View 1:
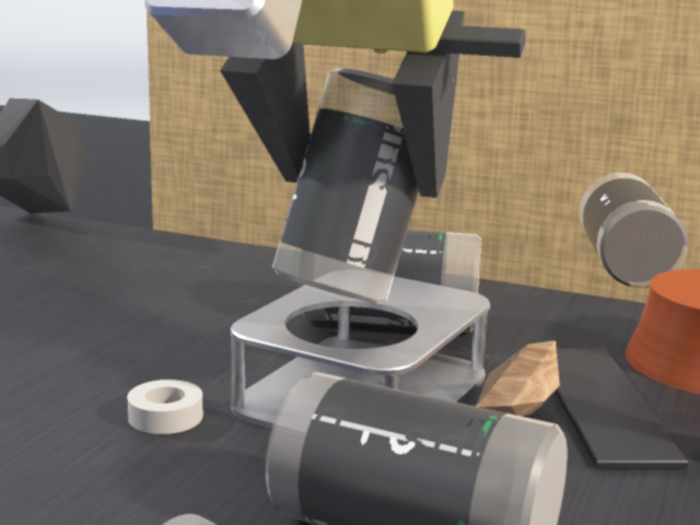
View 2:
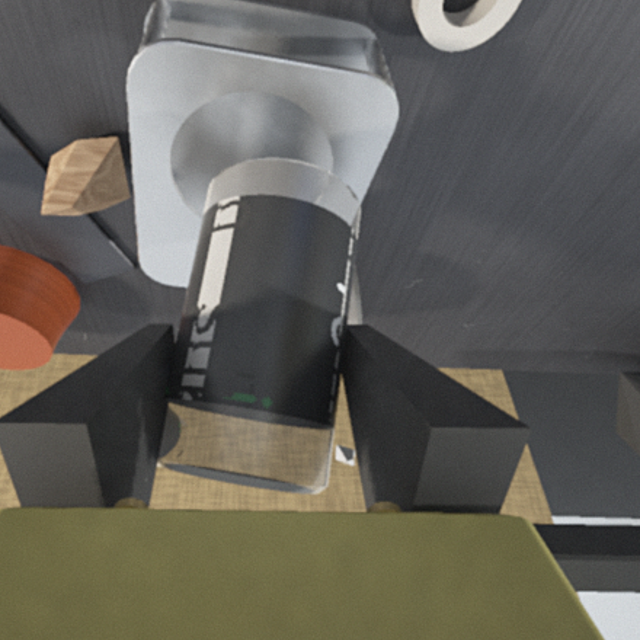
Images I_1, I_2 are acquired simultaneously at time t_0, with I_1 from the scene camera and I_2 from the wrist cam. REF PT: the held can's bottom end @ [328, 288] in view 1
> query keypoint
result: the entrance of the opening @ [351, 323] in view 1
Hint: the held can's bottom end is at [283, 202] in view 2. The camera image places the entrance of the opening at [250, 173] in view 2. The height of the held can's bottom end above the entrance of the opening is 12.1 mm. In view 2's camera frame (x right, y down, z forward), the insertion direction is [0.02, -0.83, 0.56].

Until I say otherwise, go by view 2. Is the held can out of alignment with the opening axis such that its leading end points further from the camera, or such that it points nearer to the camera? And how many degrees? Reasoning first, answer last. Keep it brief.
If it were straight, the held can would be seen about 40° from end-on
It's seen about 59° from end-on
Its back end leans 59 - 40 = 19° further from the camera, so its leading end points nearer to the camera
Answer: 19 degrees nearer
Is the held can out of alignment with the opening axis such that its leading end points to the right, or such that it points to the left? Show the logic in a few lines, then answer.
Leading end at [283, 202]
50 mm back along its center line: [256, 369]
If it were straight, that would be at [290, 347]
The difference has a component of 33.4 px to the left
At about 4.05 px/mm, that's 33.4 / 4.05 = 8.2 mm
Its back end leans asin(8.2 / 50) = 9° that way, so its leading end points to the right
Answer: Right
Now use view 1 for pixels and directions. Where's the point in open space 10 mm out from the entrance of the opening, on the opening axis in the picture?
[352, 297]
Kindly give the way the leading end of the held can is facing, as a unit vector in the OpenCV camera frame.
[-0.28, 0.96, 0.03]
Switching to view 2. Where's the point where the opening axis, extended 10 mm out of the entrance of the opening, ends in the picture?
[250, 194]
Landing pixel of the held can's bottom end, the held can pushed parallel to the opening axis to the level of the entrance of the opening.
[282, 175]
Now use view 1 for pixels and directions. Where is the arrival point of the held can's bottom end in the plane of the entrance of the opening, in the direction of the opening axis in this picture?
[327, 318]
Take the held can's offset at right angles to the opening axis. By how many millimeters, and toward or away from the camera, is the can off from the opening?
4.1 mm away from the camera.
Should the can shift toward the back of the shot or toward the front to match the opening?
Toward the front
